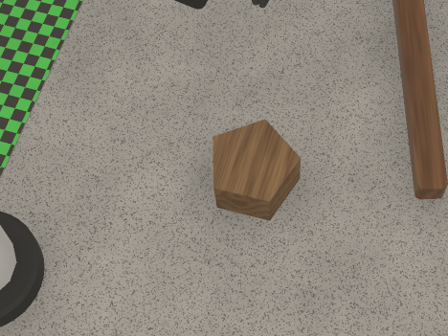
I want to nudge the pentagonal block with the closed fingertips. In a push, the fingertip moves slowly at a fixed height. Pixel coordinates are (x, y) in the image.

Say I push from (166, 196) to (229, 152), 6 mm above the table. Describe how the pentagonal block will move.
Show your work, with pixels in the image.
In the image, it goes mostly right.
The center of mass is at (253, 170). Projected to the push's height, it's at (253, 177).
The push's line passes above the center of mass.
Pushing right, above the center of mass, turns it clockwise.
Answer: It slides, and turns clockwise by about 30° (seen from above).
